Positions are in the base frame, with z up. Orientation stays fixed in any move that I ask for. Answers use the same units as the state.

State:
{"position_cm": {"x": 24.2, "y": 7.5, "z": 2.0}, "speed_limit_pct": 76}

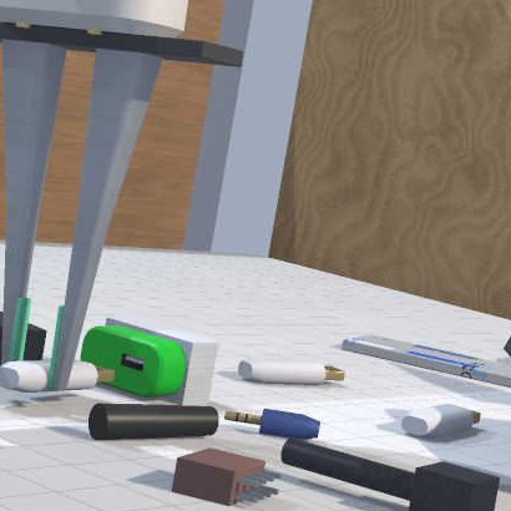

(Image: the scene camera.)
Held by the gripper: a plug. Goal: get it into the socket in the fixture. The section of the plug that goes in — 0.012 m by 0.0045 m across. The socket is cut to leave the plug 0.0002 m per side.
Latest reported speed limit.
76%
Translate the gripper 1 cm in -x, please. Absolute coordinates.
{"x": 23.2, "y": 7.5, "z": 2.0}
